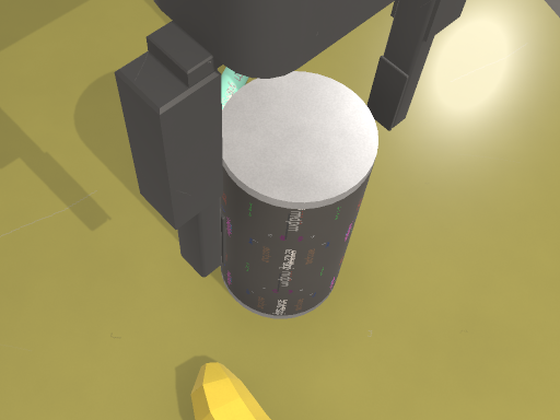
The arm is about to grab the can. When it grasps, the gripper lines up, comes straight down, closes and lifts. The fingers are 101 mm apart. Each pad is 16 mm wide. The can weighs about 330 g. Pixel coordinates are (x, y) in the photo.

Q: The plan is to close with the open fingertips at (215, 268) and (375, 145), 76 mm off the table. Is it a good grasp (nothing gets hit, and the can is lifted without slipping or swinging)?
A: Yes.
